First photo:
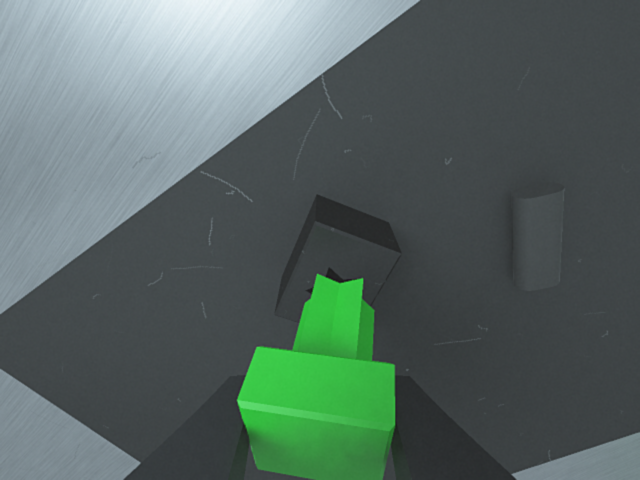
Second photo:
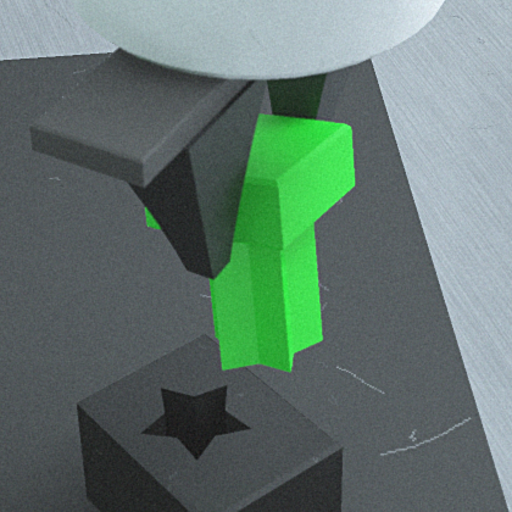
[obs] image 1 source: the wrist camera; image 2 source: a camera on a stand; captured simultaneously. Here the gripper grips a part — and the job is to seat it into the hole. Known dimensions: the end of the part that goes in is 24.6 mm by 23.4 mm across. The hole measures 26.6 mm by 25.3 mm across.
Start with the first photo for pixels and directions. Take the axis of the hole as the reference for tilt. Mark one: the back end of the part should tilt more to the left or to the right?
right
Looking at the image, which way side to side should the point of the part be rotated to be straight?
Left
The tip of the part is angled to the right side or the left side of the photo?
It is angled to the right side.
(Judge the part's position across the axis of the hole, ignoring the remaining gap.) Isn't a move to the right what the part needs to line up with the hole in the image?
No
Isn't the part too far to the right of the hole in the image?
Yes
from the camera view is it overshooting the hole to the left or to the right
to the right
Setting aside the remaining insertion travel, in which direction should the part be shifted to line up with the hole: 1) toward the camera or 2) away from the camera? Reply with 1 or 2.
2
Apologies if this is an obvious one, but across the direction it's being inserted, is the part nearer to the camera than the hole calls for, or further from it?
nearer
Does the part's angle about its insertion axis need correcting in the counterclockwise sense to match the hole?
No.
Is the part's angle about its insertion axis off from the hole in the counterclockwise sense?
Yes.
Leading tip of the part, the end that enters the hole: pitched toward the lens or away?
Toward the lens
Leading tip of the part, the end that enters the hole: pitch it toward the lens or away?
Away
